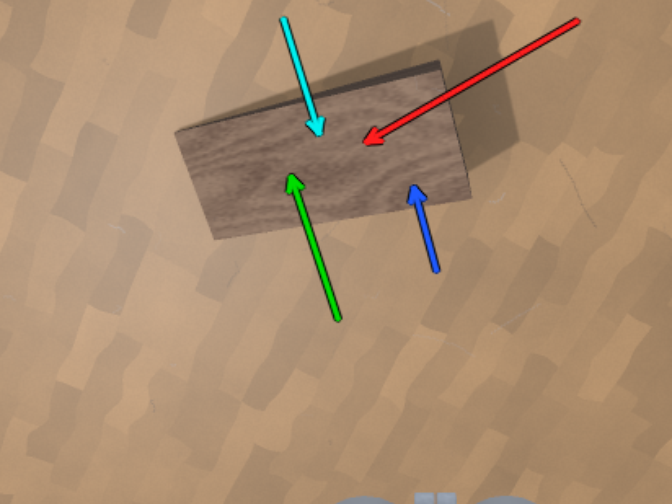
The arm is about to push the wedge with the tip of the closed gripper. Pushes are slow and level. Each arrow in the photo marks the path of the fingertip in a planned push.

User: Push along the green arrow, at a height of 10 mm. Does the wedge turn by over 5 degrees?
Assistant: Yes
